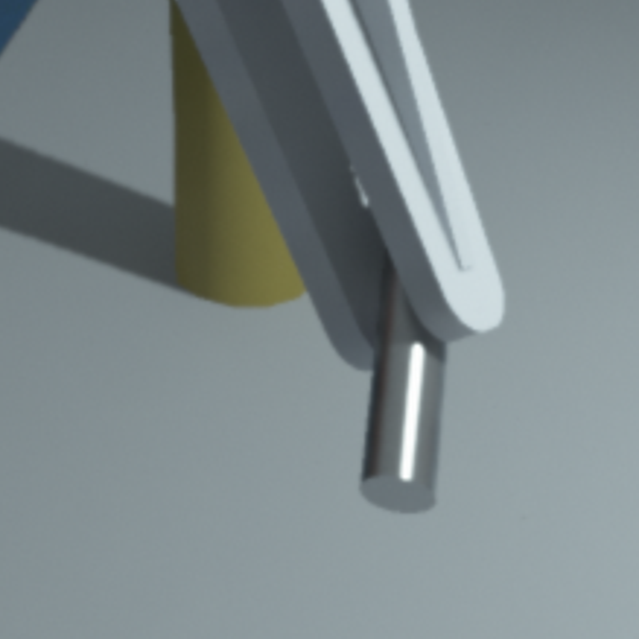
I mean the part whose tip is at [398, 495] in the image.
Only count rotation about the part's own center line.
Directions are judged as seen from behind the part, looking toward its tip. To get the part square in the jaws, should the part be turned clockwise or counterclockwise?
Clockwise

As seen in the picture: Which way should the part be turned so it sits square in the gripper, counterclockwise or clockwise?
Counterclockwise

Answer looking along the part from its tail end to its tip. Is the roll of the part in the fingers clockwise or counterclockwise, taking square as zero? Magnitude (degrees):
Counterclockwise, 18°
